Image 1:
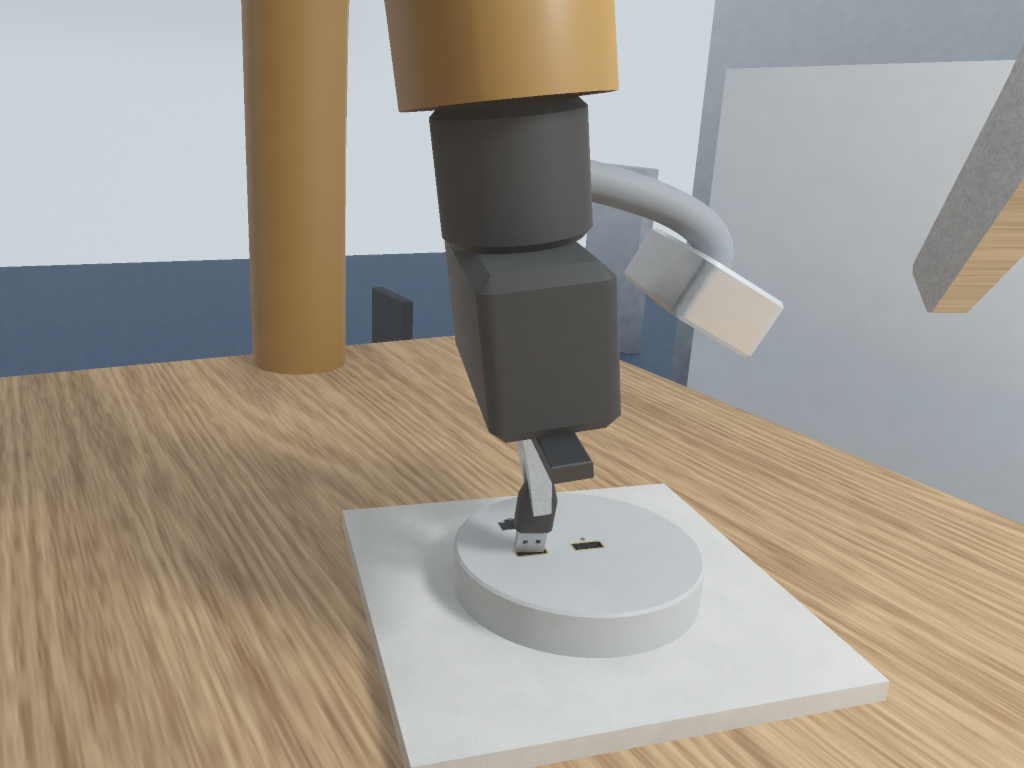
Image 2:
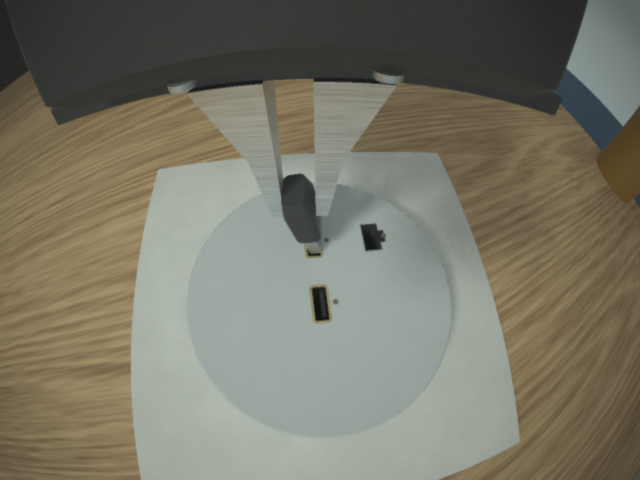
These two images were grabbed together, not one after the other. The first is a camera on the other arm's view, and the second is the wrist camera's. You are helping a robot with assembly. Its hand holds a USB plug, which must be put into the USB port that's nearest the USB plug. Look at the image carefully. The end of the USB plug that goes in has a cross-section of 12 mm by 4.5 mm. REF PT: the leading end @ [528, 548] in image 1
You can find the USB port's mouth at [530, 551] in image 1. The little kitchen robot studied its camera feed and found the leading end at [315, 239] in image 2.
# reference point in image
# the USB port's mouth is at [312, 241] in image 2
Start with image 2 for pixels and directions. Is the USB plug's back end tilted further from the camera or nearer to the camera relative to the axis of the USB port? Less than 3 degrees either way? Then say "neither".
neither
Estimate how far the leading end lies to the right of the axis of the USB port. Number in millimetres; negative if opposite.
1.1
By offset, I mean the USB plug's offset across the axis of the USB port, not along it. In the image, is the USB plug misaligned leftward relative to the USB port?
No
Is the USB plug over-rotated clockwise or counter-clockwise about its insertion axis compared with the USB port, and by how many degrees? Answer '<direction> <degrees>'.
clockwise 7
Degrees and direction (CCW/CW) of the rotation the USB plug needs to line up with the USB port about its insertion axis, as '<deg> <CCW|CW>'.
7 CCW
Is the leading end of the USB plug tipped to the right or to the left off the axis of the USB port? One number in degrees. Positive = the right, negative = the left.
14
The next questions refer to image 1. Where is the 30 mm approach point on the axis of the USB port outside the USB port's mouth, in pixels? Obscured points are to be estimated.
[535, 484]
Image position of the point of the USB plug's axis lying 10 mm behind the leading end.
[532, 530]
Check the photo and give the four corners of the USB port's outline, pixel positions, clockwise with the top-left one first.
[514, 550], [543, 547], [547, 553], [518, 556]
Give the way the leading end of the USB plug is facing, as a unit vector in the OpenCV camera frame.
[-0.12, 0.85, 0.51]
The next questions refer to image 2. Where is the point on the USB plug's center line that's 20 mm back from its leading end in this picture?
[303, 212]
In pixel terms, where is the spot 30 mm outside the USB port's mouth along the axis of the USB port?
[316, 195]
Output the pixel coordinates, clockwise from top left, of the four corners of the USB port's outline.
[304, 228], [317, 227], [321, 255], [307, 256]
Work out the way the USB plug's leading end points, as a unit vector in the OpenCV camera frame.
[0.18, 0.44, 0.88]
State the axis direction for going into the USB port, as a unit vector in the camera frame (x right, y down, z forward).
[-0.06, 0.46, 0.89]
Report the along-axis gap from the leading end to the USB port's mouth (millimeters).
0.8
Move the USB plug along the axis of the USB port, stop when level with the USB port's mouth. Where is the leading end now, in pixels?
[315, 240]
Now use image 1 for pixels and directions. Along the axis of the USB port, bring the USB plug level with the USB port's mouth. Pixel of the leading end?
[528, 550]
